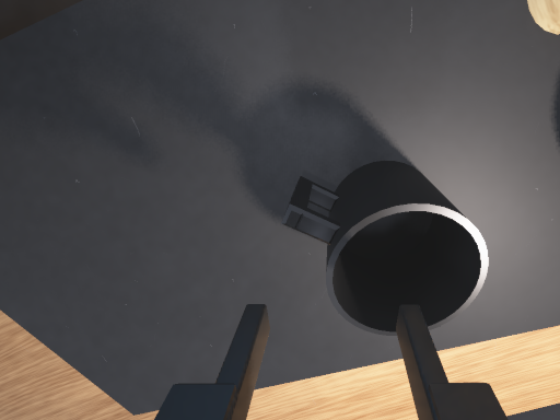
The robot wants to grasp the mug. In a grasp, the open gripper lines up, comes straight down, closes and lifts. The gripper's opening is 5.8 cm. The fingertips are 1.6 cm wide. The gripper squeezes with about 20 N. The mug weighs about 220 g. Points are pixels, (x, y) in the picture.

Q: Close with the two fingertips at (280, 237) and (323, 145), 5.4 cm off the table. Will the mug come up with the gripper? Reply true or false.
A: true
